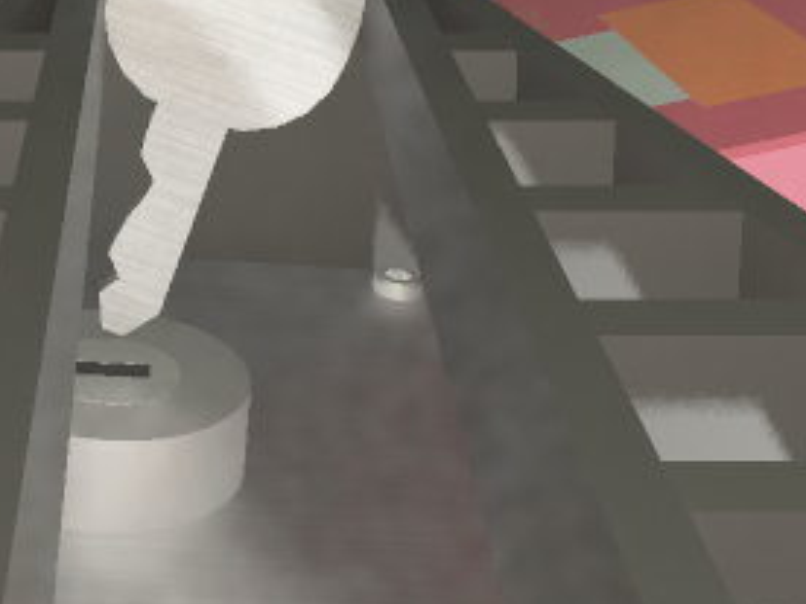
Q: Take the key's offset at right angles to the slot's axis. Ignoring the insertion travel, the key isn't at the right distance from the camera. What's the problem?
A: It's too far from the camera.
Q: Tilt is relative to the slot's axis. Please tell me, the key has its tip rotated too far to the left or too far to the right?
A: Too far to the left.
